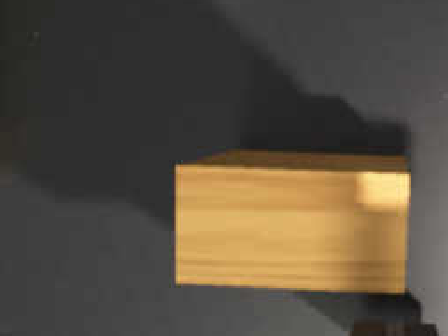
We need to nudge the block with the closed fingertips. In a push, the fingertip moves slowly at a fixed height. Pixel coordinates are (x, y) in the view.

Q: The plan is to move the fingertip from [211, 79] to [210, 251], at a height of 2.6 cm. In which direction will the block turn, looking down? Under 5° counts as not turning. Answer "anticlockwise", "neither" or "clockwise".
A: anticlockwise
